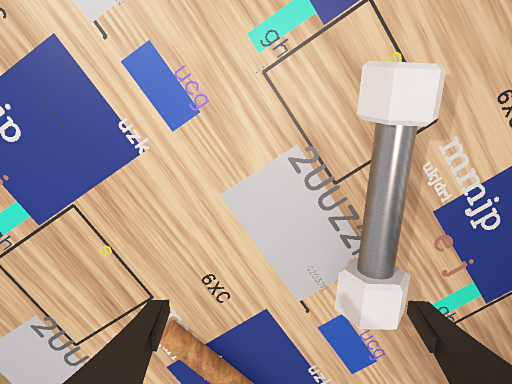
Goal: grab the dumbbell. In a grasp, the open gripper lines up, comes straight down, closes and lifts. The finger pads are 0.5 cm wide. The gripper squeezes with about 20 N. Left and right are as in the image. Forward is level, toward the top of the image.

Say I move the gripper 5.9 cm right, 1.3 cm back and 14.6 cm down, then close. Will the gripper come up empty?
No

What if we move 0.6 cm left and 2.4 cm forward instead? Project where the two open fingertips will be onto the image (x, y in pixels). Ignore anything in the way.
(144, 233) and (396, 235)

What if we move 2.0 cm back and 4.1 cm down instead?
(192, 292) and (367, 292)

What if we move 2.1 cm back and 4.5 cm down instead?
(194, 287) and (364, 288)

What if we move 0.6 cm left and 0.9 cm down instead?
(158, 289) and (379, 290)

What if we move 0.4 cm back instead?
(170, 317) and (405, 318)

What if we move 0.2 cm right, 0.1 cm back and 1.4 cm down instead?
(183, 285) and (397, 286)

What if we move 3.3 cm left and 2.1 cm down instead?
(89, 271) and (293, 272)
